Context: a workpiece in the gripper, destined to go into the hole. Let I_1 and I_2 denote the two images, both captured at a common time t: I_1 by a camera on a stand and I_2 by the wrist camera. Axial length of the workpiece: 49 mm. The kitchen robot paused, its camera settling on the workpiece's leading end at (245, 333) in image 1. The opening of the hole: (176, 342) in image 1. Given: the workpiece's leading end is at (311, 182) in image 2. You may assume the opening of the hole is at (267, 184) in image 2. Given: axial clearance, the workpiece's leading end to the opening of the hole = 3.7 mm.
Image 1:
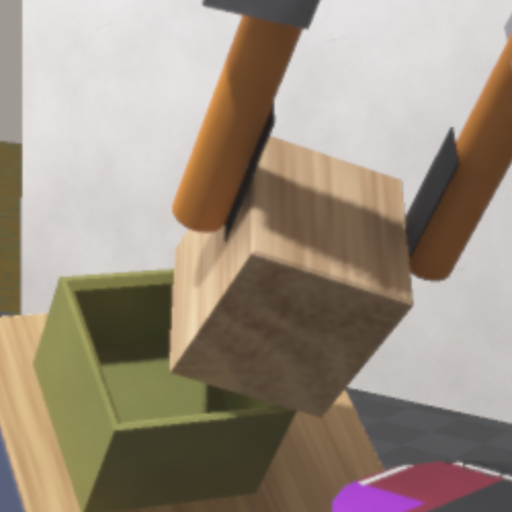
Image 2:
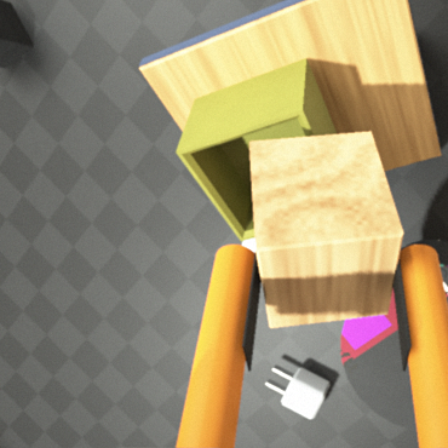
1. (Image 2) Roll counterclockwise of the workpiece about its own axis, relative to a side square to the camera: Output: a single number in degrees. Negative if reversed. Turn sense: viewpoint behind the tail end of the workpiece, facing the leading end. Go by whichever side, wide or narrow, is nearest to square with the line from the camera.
-6

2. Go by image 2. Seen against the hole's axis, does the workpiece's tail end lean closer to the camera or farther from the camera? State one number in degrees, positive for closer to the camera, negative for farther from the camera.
-1

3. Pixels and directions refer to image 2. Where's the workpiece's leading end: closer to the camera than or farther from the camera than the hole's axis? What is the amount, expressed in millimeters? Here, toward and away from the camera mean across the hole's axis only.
6.7 mm closer

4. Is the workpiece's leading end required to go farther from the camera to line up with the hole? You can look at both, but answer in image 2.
yes

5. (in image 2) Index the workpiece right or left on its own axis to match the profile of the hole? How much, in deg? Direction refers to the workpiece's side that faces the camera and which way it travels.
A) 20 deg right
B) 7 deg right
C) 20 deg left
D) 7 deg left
C

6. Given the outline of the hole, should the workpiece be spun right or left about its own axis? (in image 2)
left
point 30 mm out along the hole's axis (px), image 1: (207, 264)
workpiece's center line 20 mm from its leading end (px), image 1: (278, 286)
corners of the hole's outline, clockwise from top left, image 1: (75, 285), (224, 274), (280, 401), (123, 417)
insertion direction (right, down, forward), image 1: [-0.22, 0.71, 0.67]
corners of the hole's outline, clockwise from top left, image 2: (189, 156), (297, 121), (338, 209), (244, 234)
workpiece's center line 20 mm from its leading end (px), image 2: (318, 220)
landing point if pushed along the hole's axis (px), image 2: (312, 175)
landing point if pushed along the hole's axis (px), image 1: (241, 342)
